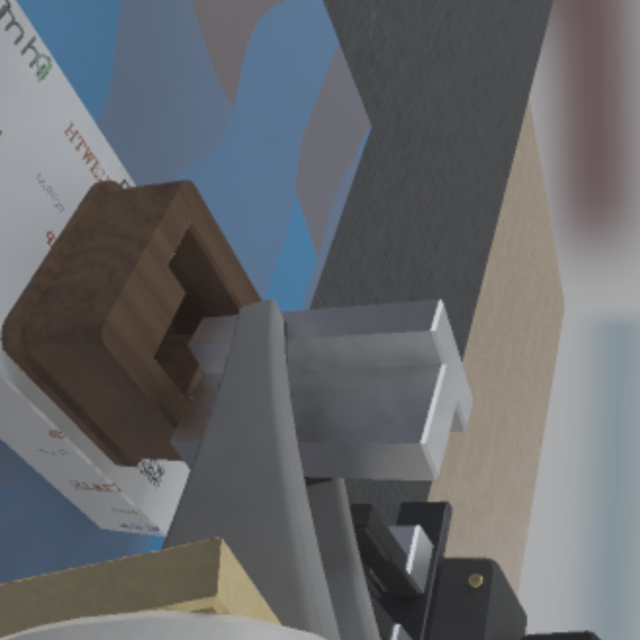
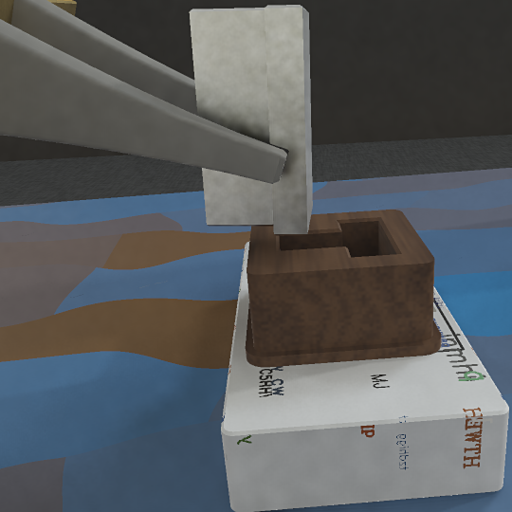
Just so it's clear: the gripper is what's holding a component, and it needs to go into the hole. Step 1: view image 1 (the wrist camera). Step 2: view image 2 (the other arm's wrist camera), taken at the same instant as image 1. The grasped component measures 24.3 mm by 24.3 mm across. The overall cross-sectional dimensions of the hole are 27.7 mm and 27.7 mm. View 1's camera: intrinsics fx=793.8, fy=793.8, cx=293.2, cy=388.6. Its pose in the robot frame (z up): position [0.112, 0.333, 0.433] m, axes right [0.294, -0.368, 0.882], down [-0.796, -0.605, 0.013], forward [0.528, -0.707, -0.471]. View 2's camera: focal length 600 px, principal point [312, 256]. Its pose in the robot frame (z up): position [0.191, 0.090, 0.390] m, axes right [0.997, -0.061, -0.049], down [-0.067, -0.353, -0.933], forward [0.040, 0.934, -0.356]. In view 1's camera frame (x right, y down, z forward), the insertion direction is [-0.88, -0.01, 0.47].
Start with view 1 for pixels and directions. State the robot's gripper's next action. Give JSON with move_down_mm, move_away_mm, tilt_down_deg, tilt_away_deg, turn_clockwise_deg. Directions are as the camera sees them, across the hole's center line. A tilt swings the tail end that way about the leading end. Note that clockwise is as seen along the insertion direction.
{"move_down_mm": -16.5, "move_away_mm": 8.1, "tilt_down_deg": 2, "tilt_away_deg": 0, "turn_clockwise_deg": -6}

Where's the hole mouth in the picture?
[198, 324]

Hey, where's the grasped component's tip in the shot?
[203, 408]

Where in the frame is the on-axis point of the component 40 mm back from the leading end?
[401, 405]

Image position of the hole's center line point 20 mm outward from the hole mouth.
[284, 321]

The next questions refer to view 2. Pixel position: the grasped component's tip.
[260, 221]

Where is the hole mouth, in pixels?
[333, 237]

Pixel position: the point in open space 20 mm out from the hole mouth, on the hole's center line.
[330, 159]

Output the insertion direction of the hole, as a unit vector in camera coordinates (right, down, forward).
[0.05, 0.93, 0.36]

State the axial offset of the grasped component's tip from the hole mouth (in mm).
6.9 mm

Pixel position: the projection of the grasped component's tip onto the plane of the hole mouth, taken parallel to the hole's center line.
[262, 247]

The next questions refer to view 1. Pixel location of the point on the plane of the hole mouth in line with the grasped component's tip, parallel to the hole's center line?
[174, 407]

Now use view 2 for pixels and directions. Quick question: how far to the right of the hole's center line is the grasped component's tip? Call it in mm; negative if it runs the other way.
-17.9

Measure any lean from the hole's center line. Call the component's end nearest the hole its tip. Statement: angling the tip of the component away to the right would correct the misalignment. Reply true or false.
true

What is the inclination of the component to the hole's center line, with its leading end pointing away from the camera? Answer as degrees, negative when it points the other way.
-1
